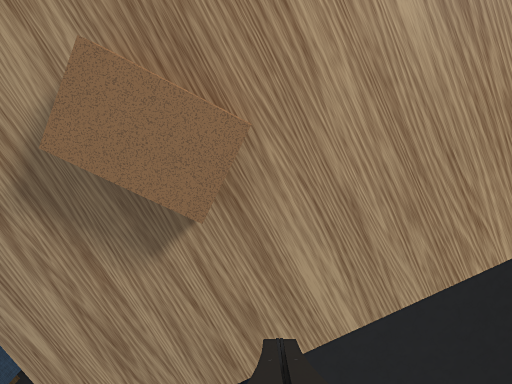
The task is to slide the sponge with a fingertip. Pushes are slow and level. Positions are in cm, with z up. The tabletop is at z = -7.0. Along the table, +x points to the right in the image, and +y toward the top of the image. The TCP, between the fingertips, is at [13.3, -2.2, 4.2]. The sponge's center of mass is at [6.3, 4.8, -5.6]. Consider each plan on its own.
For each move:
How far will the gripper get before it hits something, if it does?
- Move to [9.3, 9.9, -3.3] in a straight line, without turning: All the way
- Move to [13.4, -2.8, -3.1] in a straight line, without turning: All the way
